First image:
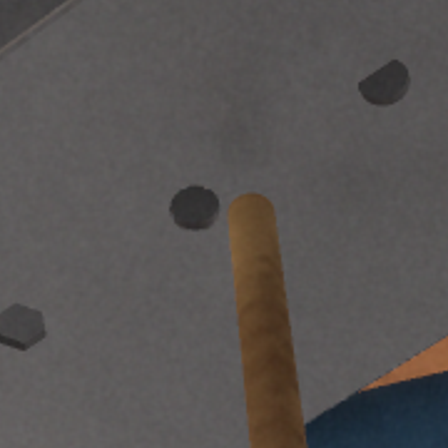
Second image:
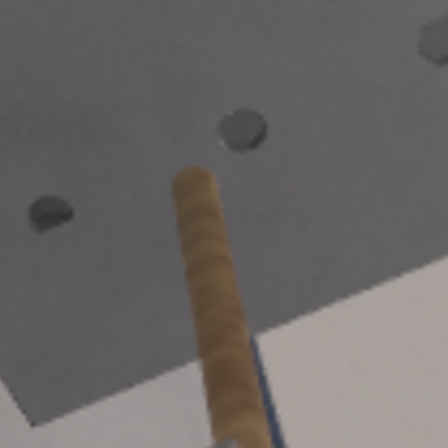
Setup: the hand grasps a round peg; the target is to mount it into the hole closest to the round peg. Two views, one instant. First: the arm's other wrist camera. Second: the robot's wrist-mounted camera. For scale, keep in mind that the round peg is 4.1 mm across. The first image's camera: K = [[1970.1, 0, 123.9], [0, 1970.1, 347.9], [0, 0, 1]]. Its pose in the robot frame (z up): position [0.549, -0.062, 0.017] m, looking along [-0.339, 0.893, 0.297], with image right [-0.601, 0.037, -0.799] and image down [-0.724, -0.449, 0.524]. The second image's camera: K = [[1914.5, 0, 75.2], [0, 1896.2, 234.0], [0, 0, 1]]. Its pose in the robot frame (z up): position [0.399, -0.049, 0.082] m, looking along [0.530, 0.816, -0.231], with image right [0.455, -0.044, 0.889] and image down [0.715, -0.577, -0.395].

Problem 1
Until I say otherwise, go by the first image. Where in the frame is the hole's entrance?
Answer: (195, 208)
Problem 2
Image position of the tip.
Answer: (251, 213)
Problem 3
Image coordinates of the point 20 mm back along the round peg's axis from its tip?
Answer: (266, 346)
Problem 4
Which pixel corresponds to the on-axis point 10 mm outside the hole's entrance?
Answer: (201, 261)
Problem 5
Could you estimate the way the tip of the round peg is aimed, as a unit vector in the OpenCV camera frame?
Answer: [-0.01, -0.57, 0.82]
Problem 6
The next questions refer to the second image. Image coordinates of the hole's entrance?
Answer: (242, 131)
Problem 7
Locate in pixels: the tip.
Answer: (194, 186)
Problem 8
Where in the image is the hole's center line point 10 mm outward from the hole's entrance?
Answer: (251, 182)
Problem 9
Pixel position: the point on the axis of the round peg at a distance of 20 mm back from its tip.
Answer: (213, 289)
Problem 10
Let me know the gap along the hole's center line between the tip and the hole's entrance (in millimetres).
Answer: 6.8
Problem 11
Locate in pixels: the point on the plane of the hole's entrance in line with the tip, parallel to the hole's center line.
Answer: (189, 151)
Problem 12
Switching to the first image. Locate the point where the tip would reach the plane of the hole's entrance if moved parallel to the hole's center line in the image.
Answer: (245, 179)
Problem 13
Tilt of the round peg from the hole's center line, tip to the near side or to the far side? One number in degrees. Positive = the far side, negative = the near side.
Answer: -4
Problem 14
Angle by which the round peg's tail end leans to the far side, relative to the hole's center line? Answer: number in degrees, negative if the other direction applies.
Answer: +4
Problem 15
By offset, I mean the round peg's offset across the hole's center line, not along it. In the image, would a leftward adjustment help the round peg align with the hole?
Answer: Yes
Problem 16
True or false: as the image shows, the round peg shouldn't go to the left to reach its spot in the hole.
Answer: False
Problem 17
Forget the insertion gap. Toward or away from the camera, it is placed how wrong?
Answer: Too much toward the camera
